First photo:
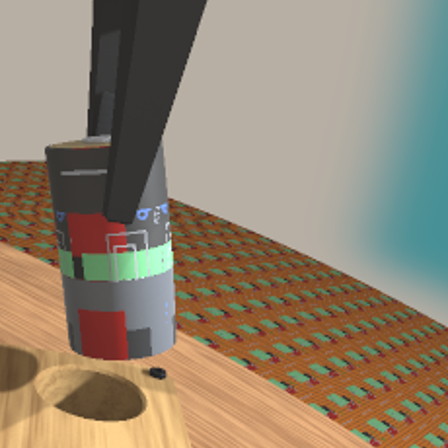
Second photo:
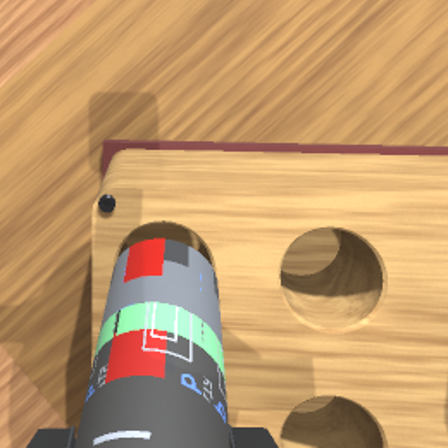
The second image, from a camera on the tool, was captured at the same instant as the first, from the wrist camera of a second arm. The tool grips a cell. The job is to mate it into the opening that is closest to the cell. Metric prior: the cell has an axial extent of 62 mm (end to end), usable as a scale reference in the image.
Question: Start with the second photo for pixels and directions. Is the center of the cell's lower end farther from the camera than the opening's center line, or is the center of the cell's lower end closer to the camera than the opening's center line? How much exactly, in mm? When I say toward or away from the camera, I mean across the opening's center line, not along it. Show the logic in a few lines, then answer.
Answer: The second photo: leading end at [164, 283], opening at [164, 272]
The first photo: leading end at [122, 341], opening at [91, 391]
Let g be the gap along the axis, d the offset away from the second photo's camera, and s the offset to the right in the second photo
s ≈ 0.0 mm
In the second photo it looks 2.9 mm out along the axis: 0.46 g + 0.89 d = 2.9
In the first photo it looks 17.1 mm out along the axis: 0.89 g - 0.07 d - 0.45 s = 17.1
Solving: g = 18.7 mm, d = -6.4 mm
=> 6.4 mm closer
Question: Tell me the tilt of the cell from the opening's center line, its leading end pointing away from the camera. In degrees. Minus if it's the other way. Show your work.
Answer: If it were straight, the cell would be seen about 28° from end-on
It's seen about 43° from end-on
Its tail end leans 43 - 28 = 15° farther from the camera, so its leading end points closer to the camera
=> -15
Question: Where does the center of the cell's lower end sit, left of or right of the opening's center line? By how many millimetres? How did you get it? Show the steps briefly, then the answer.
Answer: Leading end at [164, 283], opening at [164, 272]
Gap along the axis ≈ 18.7 mm
Pushed straight in, it lands at [163, 254]
Its miss has a component of 0.0 px left
Scale that way ≈ 2.83 px/mm
Offset = 0.0 / 2.83 = 0.0 mm
=> 0.0 mm
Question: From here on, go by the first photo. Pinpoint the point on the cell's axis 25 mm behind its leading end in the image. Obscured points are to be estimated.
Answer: [116, 262]
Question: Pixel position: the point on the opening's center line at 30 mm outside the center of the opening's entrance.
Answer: [108, 304]
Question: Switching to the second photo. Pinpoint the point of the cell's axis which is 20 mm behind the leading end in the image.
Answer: [160, 340]
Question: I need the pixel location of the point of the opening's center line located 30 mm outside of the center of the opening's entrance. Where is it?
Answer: [165, 327]
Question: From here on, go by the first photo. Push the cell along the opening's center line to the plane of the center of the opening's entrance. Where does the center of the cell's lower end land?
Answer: [111, 394]
